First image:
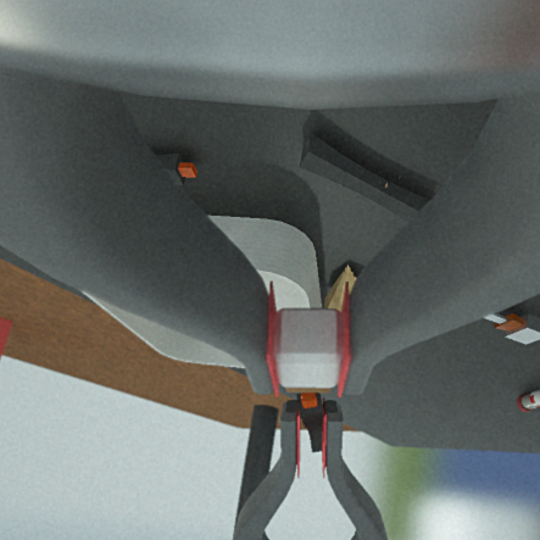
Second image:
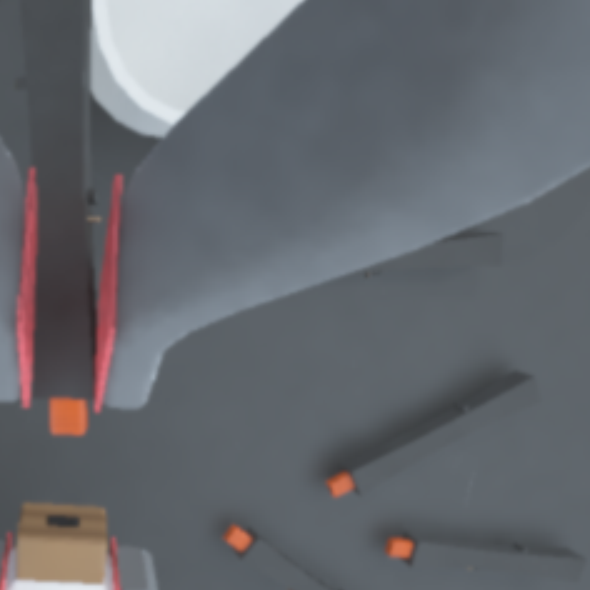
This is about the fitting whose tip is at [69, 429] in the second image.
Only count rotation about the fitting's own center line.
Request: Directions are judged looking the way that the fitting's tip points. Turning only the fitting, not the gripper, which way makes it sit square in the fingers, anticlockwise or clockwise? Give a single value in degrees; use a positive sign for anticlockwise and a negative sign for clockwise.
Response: 8
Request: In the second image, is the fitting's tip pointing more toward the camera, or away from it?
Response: away
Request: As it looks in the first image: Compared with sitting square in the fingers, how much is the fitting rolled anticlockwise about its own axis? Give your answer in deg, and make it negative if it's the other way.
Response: 8
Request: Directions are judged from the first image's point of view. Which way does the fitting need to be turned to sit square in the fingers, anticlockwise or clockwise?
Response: clockwise
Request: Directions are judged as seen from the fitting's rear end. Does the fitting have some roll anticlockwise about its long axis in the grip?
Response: no
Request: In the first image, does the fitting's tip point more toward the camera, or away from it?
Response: toward
